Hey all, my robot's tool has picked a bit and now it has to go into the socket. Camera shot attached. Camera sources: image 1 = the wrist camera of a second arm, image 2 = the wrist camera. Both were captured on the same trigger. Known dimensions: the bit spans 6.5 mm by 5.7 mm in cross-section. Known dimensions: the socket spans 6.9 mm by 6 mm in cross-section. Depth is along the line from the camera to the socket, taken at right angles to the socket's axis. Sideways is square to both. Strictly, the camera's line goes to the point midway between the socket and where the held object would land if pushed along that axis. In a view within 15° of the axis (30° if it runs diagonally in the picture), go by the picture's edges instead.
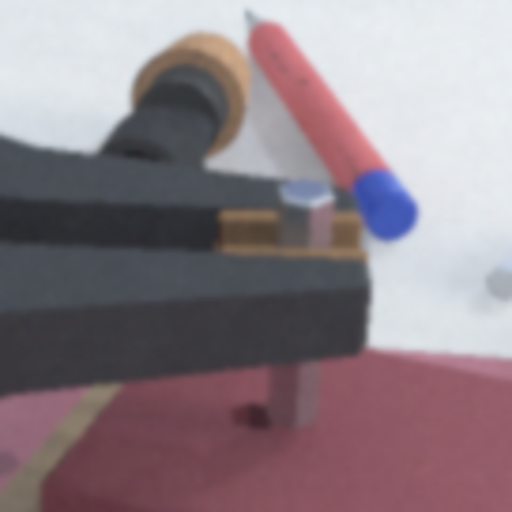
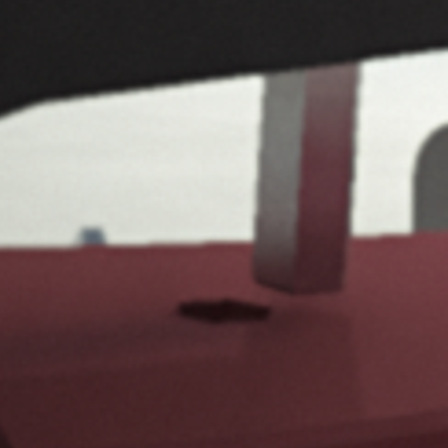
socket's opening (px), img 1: [255, 416]
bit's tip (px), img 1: [290, 416]
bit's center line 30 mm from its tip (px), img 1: [305, 200]
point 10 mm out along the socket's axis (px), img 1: [260, 345]
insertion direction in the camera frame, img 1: [-0.06, 0.89, 0.46]
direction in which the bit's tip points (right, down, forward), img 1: [-0.04, 0.85, 0.53]
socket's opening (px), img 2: [221, 311]
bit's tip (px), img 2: [300, 282]
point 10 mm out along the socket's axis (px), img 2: [223, 147]
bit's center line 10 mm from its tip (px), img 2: [310, 123]
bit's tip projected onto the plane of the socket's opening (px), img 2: [300, 310]
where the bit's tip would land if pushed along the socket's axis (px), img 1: [289, 428]
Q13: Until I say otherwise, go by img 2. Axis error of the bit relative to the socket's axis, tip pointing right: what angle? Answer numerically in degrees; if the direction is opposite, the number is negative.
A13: -2
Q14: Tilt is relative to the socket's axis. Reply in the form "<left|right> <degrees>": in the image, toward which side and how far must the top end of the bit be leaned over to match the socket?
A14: left 2
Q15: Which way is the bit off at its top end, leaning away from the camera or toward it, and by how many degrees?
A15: Toward the camera, 5°
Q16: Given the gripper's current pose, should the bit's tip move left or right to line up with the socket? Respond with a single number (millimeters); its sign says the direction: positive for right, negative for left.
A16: -4.9
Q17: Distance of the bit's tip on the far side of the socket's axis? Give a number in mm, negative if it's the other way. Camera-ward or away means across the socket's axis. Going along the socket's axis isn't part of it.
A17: 0.8
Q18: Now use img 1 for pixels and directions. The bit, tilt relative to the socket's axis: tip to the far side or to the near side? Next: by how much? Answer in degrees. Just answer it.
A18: far side, 5 degrees
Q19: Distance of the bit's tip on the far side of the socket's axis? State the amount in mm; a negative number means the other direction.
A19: -2.3
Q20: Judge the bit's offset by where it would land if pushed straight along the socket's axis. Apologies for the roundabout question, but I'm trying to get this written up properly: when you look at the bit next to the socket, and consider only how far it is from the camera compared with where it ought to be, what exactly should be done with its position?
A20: Move it farther from the camera
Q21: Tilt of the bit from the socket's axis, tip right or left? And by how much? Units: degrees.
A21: right, 1 degree
